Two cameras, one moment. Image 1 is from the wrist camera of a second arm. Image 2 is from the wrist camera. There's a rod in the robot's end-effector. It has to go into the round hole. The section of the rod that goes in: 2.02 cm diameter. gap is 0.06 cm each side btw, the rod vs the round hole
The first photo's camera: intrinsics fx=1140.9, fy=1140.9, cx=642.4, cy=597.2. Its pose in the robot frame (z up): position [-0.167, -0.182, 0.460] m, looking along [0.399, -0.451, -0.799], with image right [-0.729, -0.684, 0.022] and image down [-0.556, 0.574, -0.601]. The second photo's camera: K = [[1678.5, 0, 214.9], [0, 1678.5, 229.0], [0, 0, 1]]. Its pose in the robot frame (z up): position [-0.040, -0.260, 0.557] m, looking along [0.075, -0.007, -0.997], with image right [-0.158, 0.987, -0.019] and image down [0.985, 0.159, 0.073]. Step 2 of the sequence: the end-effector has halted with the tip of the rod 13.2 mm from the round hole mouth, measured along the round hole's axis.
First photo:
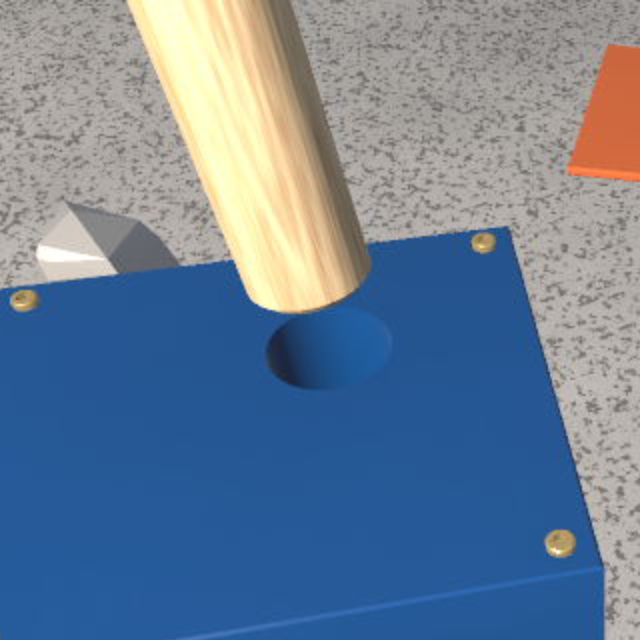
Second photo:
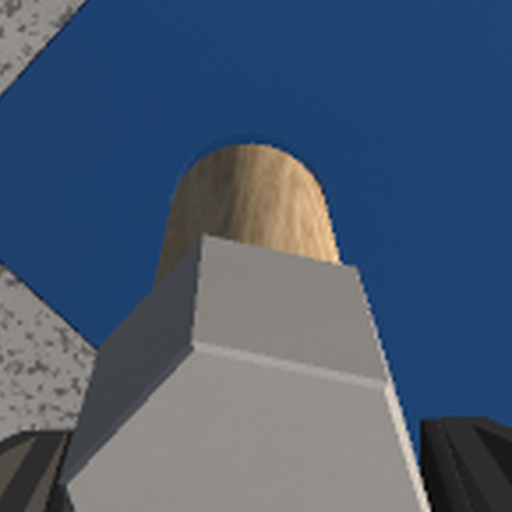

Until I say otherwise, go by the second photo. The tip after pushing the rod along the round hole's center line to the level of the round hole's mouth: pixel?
(248, 212)
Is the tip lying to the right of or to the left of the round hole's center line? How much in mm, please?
0.0 mm
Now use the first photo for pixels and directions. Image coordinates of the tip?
(312, 283)
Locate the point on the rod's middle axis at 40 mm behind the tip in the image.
(220, 28)
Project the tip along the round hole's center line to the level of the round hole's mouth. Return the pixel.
(328, 346)
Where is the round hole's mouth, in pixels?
(329, 347)
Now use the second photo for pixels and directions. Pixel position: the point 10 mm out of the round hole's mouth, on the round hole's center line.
(248, 216)
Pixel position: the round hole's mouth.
(248, 211)
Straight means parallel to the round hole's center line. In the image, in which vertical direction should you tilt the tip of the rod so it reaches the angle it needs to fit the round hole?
Down
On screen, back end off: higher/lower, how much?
Lower, 8°
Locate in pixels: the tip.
(248, 219)
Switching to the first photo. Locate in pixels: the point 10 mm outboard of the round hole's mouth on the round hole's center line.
(317, 300)
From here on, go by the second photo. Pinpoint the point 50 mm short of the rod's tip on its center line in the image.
(249, 322)
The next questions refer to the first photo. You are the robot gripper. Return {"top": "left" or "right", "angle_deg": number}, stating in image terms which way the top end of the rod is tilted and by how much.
{"top": "left", "angle_deg": 5}
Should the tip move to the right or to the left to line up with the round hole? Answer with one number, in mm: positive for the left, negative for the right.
-0.1
